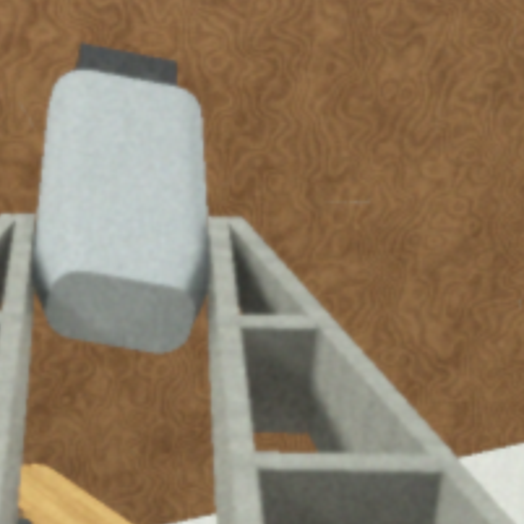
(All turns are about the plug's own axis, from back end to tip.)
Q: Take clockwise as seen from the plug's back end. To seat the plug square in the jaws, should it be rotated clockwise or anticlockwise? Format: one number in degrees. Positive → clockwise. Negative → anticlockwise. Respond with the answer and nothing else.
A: -11
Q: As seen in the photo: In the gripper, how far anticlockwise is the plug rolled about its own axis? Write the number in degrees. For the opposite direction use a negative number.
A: -11
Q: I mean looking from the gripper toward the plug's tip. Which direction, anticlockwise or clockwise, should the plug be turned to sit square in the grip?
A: Anticlockwise
